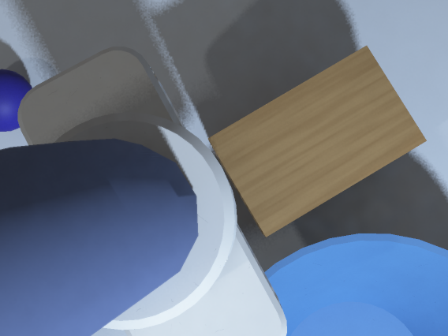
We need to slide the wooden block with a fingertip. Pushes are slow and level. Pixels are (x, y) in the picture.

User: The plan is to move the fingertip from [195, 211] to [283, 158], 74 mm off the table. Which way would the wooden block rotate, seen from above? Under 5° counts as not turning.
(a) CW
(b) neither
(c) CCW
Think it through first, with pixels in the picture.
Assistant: In the picture, it goes mostly right.
The center of mass is at [309, 149]. Projected to the push's height, it's at [315, 141].
The push's line passes through the center of mass.
Pushing right, through the center of mass, slides it with almost no turn.
Answer: b
